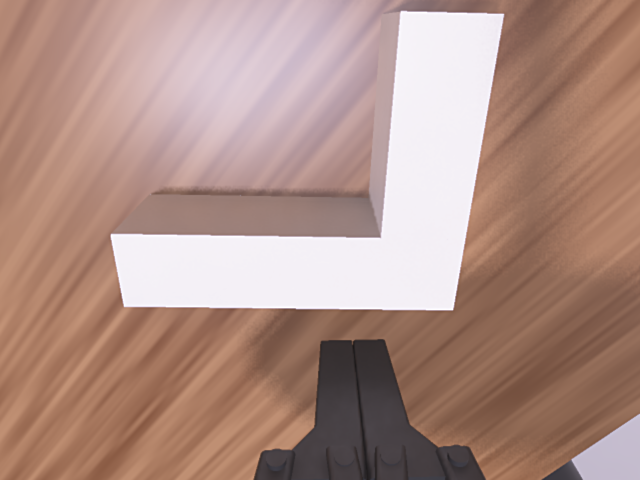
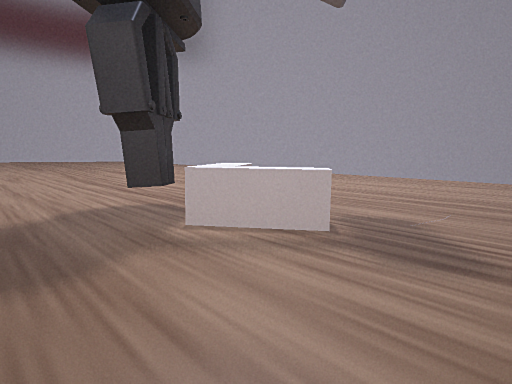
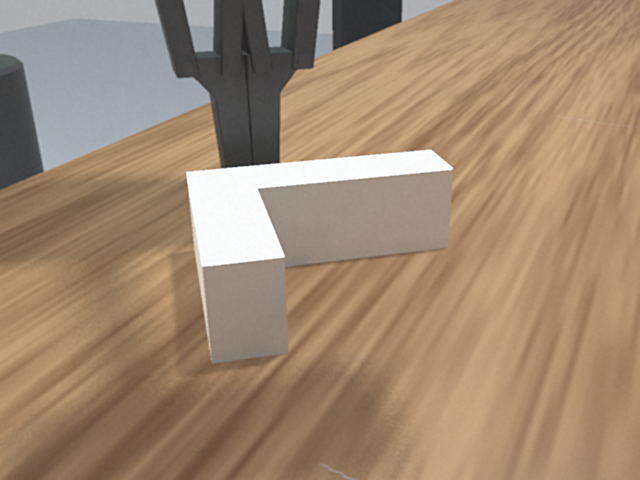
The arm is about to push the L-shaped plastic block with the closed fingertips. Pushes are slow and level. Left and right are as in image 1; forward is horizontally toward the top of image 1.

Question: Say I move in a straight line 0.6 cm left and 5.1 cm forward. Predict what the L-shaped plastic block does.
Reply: It slides along with almost no turn.

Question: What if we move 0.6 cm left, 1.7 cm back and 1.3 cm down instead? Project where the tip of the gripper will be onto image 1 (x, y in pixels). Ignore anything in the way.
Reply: [330, 377]

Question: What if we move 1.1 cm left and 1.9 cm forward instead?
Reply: [316, 313]
